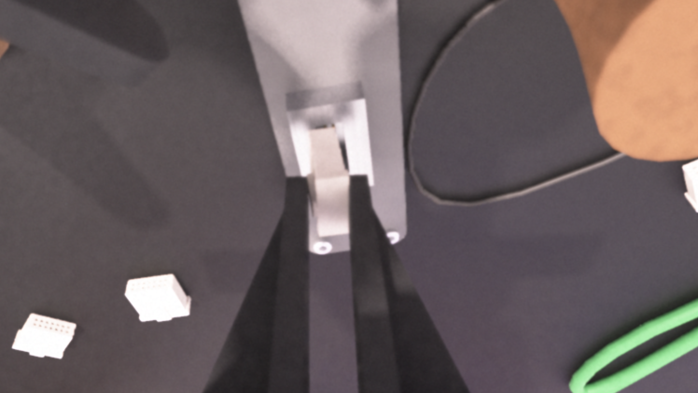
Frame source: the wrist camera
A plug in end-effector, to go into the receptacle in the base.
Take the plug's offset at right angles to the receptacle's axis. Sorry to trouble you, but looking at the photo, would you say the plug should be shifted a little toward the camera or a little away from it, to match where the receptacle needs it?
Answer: away
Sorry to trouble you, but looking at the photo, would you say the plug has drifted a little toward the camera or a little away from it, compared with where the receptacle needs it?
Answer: toward
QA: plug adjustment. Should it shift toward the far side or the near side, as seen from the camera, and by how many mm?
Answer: Far side, 1 mm
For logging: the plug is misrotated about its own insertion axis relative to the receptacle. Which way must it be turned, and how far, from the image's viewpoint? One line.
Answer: counterclockwise 6.5 degrees
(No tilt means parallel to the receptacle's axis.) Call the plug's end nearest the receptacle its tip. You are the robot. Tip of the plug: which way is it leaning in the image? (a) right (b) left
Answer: b
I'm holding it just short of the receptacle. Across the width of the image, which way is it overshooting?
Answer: To the left.
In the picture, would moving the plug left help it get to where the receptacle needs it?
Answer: No
